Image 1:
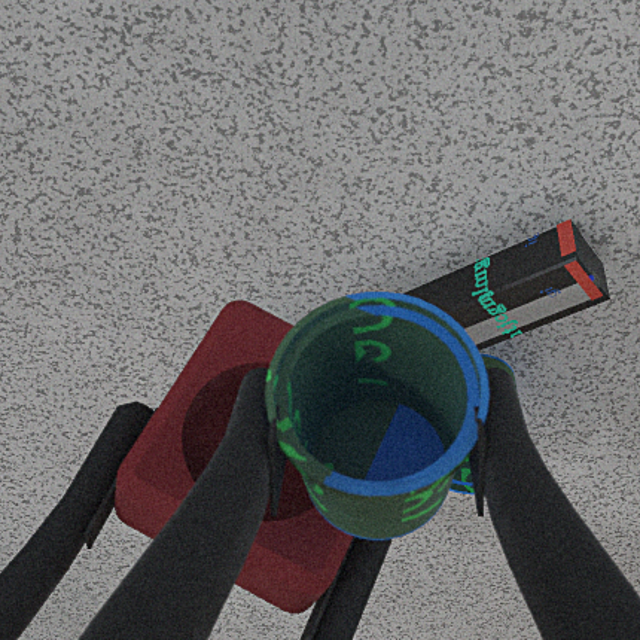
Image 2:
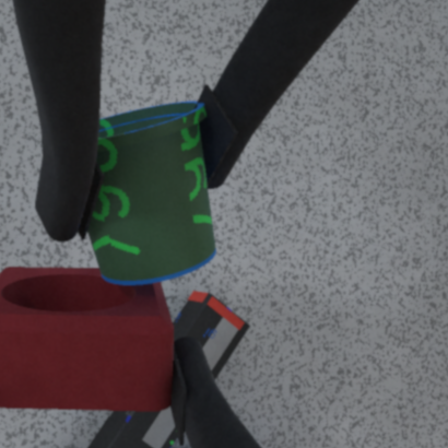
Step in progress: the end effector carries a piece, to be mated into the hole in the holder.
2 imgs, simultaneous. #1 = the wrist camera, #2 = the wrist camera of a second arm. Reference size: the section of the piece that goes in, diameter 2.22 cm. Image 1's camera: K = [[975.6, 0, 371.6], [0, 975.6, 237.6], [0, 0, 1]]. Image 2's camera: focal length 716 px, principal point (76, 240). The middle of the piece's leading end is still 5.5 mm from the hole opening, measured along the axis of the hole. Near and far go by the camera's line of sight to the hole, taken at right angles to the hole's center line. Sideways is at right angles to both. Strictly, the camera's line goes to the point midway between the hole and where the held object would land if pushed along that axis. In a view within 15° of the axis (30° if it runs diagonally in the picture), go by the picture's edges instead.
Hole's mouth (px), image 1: (265, 438)
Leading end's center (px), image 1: (378, 465)
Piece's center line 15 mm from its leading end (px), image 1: (377, 425)
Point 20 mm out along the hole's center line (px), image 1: (288, 386)
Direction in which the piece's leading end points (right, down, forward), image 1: [0.01, 0.56, 0.83]
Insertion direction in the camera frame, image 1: [-0.24, 0.52, 0.82]
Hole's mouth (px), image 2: (68, 291)
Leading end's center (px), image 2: (158, 261)
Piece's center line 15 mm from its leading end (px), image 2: (140, 185)
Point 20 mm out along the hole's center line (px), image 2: (68, 186)
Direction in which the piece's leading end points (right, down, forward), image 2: [0.24, 0.93, 0.27]
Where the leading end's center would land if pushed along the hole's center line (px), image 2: (157, 289)
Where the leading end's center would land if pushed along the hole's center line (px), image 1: (369, 477)
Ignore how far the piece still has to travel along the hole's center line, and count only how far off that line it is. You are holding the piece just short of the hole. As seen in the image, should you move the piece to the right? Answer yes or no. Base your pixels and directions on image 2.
No
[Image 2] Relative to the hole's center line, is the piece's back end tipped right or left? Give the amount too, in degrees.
14 degrees left
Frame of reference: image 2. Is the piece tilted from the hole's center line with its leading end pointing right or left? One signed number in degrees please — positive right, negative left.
+14
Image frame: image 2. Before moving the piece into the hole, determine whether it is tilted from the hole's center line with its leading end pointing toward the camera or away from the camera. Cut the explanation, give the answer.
Away
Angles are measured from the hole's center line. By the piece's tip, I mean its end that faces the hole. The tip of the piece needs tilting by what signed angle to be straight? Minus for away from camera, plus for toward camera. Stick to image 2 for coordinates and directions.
+5°
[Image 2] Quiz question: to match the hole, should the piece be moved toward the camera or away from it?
Toward it
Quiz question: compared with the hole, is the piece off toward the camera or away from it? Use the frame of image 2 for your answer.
Away from it
